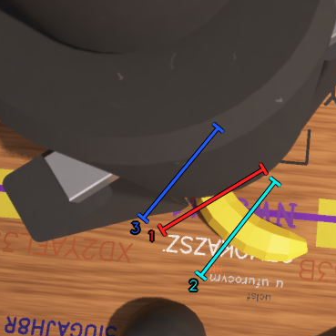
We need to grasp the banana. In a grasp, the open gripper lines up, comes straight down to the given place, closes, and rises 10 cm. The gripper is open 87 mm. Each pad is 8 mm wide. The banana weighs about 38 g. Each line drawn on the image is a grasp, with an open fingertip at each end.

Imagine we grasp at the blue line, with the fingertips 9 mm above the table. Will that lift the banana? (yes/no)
no
